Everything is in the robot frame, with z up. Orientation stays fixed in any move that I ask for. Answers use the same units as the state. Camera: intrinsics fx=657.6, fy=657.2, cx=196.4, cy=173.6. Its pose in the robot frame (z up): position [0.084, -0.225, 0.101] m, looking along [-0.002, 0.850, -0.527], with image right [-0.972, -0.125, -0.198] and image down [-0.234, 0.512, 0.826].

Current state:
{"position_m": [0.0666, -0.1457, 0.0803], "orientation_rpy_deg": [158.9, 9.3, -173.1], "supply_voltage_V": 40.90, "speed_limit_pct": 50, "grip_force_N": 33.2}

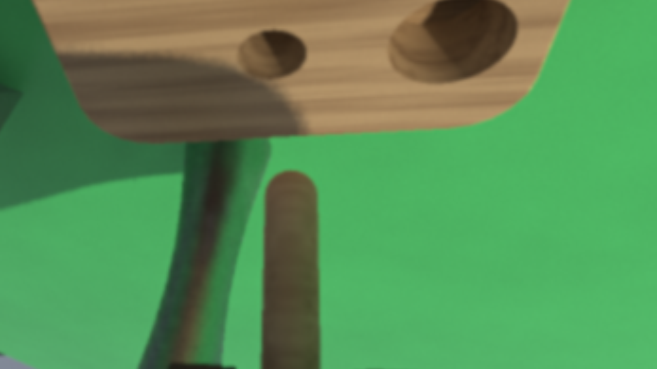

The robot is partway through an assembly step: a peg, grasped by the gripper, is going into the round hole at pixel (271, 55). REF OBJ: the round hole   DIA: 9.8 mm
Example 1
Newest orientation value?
[158.9, 9.3, -173.1]
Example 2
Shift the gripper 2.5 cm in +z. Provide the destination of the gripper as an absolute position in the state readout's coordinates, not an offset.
[0.0666, -0.1457, 0.1053]
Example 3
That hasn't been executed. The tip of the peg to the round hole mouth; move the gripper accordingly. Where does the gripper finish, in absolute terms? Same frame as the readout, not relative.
[0.0730, -0.1534, 0.0670]
